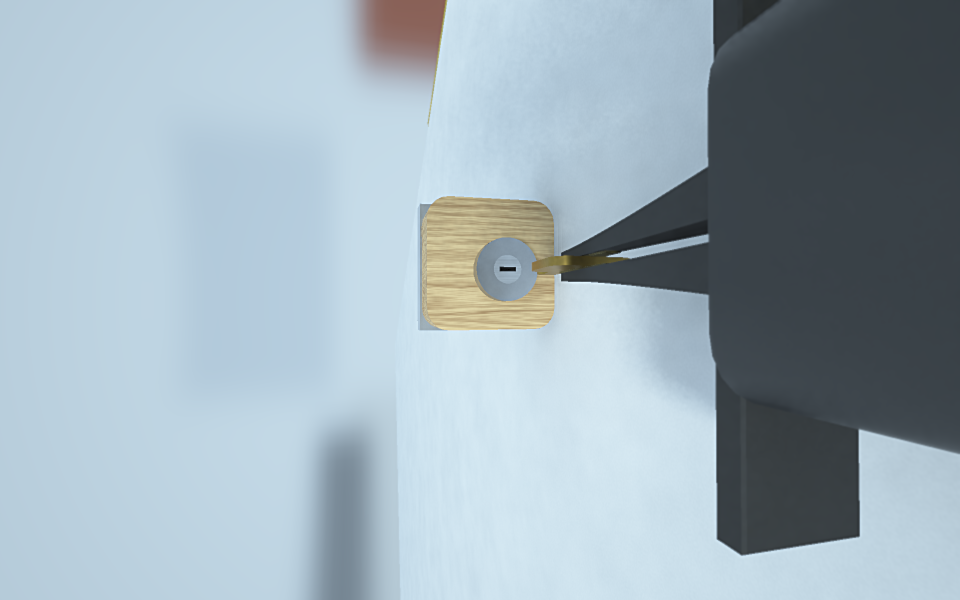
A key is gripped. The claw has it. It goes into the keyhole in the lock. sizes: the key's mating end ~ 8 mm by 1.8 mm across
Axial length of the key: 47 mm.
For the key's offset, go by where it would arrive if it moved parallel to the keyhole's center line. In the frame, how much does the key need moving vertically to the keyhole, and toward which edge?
5.4 mm, toward the top edge
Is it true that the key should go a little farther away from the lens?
No
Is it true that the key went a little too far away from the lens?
Yes
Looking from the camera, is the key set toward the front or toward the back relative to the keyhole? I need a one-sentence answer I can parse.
It is set toward the back.
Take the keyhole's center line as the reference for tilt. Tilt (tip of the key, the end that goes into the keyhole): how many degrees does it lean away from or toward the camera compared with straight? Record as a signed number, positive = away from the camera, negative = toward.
2°
